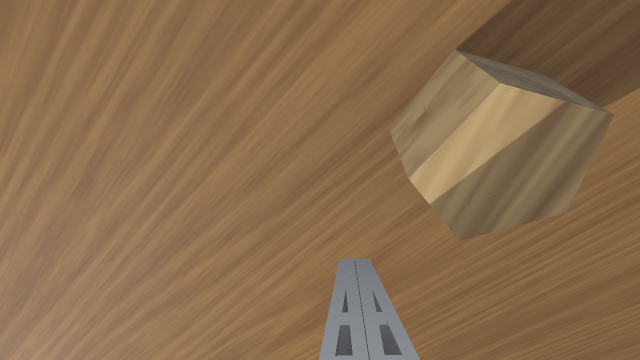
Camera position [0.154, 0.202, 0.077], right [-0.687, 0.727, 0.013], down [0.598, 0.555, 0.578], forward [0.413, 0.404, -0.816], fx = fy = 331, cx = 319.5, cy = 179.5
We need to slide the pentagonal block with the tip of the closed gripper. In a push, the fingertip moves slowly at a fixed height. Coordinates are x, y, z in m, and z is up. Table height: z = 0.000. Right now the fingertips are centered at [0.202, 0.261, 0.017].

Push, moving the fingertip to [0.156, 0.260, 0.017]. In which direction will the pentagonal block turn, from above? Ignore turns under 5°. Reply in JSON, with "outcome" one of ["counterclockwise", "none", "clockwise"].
{"outcome": "counterclockwise"}

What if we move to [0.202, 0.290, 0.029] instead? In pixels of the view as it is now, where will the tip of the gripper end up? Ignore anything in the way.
[427, 355]

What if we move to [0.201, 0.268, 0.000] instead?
[366, 241]

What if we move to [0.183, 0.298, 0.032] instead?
[509, 348]
